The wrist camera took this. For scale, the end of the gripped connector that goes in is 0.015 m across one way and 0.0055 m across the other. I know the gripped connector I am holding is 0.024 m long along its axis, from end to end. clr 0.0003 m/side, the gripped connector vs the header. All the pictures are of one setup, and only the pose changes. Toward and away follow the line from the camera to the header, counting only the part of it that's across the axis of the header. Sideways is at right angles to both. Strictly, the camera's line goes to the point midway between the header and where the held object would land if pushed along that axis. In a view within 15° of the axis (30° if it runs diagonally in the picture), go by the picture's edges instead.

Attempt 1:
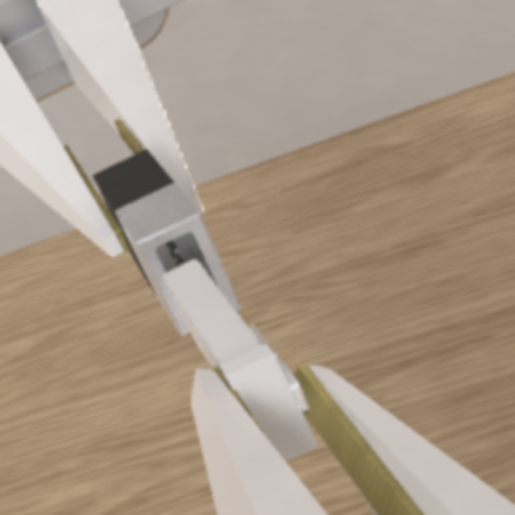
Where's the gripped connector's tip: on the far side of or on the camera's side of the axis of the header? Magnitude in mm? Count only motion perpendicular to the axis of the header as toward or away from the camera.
2.1 mm to the camera's side
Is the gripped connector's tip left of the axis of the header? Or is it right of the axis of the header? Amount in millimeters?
1.4 mm left
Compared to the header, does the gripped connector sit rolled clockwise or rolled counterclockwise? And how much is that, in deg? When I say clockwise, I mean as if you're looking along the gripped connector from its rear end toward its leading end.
2 deg counterclockwise
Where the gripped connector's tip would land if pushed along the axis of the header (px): (176, 273)

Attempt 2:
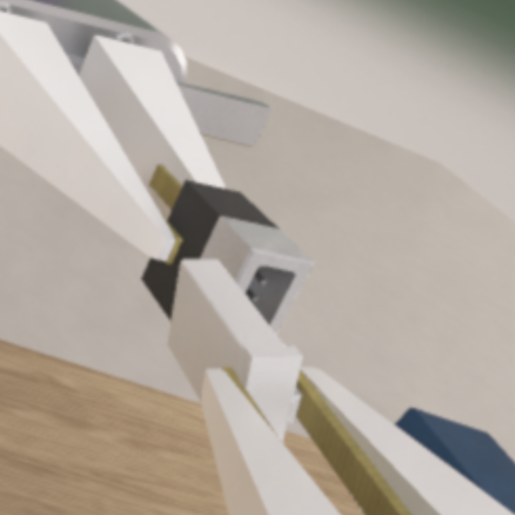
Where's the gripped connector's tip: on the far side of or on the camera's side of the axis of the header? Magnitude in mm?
9.6 mm to the camera's side
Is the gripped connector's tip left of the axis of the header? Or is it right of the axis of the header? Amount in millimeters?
6.2 mm left
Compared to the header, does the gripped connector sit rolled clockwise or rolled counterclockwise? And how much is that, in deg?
16 deg counterclockwise
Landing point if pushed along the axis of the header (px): (187, 296)

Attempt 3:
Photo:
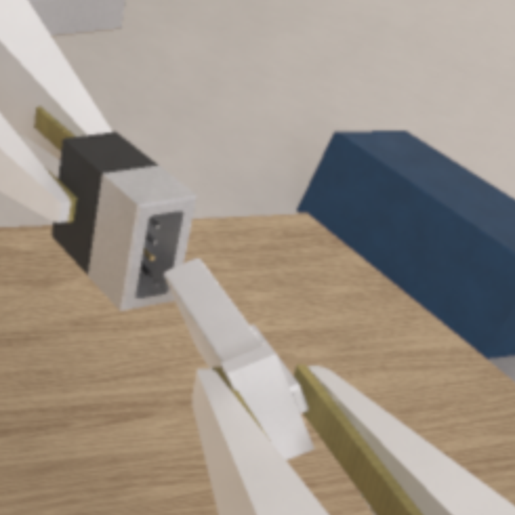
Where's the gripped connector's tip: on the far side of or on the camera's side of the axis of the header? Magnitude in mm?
1.0 mm to the camera's side
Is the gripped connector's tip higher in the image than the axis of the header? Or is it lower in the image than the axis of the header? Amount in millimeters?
1.2 mm lower
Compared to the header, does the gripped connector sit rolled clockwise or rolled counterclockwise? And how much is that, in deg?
27 deg counterclockwise
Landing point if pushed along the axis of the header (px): (150, 257)

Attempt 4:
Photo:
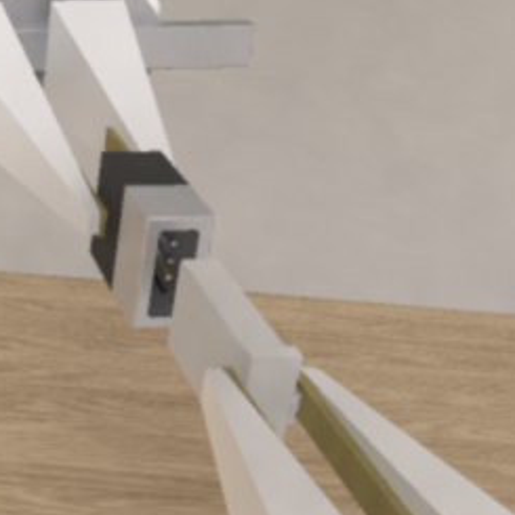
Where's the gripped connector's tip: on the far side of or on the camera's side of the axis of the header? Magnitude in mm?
0.0 mm
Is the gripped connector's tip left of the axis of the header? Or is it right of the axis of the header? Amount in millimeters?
0.0 mm
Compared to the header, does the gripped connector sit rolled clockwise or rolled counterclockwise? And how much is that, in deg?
0 deg
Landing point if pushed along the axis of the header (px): (173, 274)

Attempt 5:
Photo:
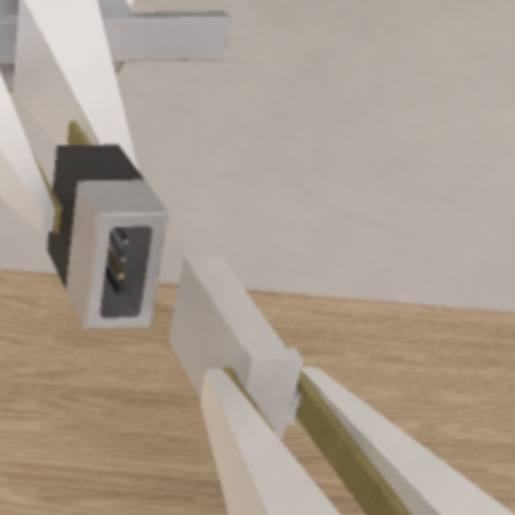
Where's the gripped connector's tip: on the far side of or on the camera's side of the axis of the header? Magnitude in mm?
7.5 mm to the far side
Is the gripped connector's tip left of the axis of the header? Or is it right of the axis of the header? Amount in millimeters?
6.3 mm right
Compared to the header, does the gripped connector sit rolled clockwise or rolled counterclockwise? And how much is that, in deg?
0 deg
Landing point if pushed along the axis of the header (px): (186, 288)

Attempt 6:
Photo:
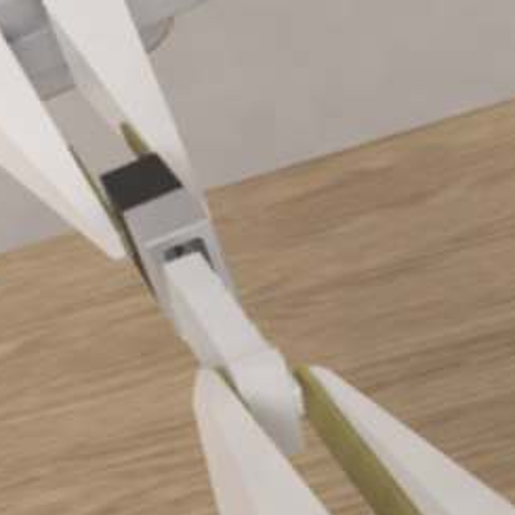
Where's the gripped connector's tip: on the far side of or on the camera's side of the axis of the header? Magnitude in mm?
3.9 mm to the camera's side
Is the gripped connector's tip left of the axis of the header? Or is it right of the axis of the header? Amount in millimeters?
1.6 mm left
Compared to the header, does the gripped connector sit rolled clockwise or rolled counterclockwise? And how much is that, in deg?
3 deg clockwise
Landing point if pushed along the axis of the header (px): (175, 271)

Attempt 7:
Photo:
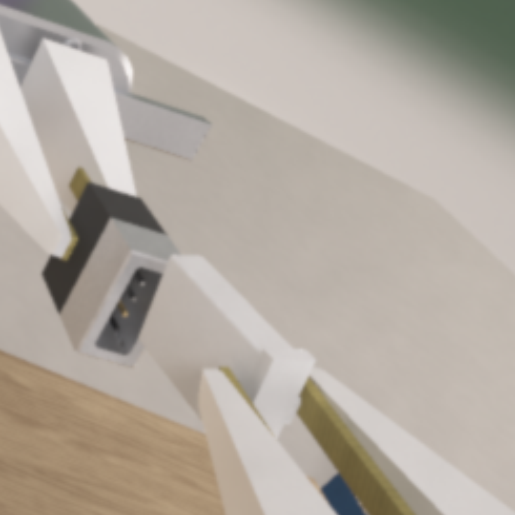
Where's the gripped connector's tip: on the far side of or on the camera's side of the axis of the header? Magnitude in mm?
6.0 mm to the camera's side
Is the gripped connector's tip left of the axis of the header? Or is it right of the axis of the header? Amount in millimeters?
5.7 mm right
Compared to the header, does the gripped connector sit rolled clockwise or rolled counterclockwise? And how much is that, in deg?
9 deg counterclockwise
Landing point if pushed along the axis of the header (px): (150, 267)

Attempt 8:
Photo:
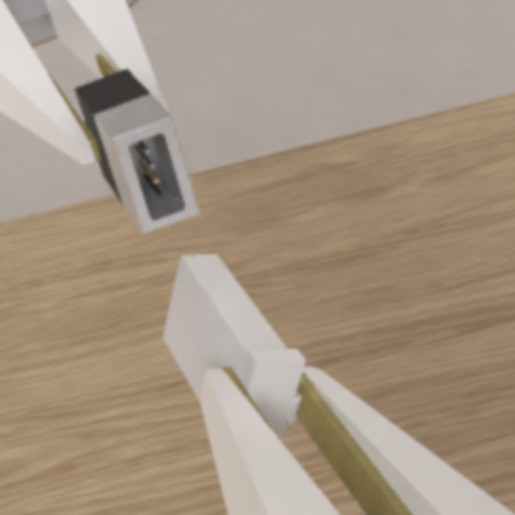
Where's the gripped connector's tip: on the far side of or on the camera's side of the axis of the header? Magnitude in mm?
2.8 mm to the far side
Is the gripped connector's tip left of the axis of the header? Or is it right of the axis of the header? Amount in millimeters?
6.7 mm left
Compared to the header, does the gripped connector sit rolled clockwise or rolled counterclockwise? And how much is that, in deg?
23 deg clockwise
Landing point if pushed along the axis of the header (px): (131, 211)
